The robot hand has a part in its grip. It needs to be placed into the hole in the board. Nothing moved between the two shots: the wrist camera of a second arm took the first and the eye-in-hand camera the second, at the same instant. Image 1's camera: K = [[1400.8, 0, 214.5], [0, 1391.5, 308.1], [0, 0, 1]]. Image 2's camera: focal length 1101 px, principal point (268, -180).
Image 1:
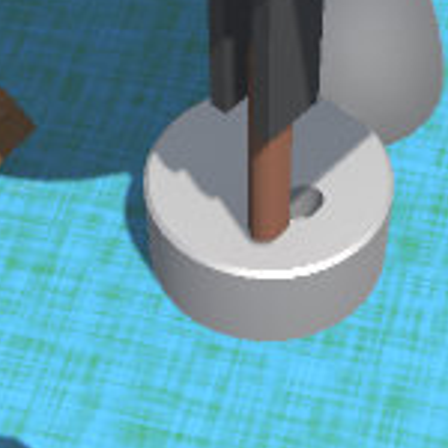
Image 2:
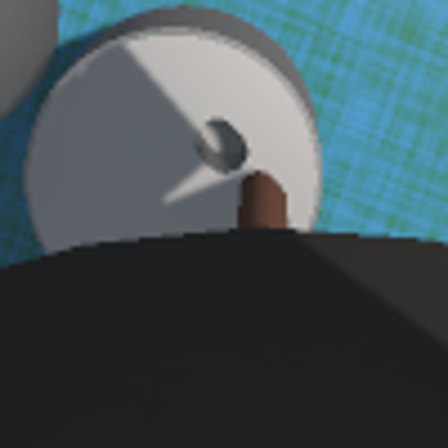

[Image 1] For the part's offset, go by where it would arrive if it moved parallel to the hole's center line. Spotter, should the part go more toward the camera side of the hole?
No
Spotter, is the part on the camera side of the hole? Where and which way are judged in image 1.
Yes
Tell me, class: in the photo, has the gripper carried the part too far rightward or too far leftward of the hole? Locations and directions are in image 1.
It has carried it too far leftward.
